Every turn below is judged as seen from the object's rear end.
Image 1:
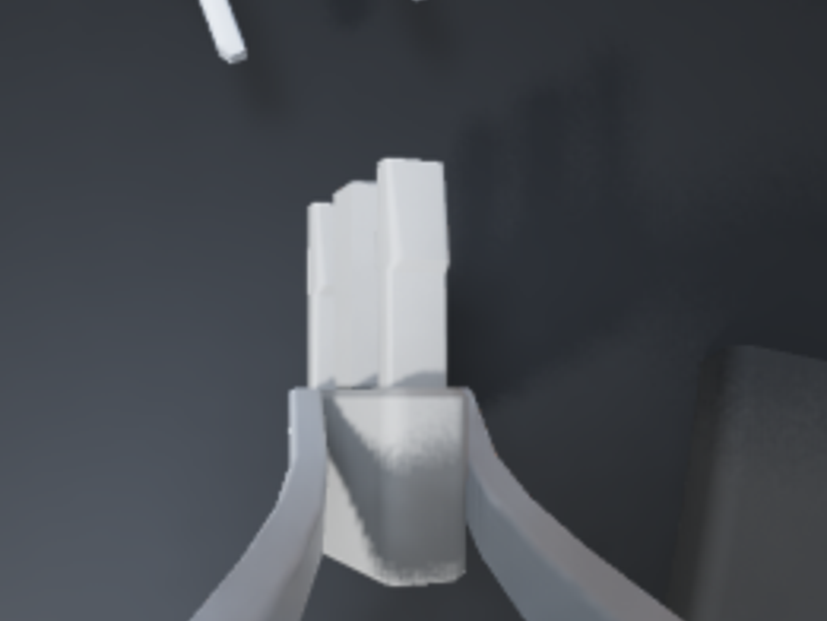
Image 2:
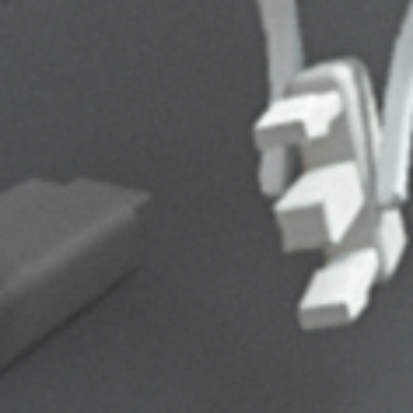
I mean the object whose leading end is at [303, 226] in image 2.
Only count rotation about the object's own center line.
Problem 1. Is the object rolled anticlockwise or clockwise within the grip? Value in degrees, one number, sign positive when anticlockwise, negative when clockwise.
-15.4
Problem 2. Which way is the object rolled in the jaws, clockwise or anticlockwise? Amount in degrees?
Clockwise, 15.4 deg
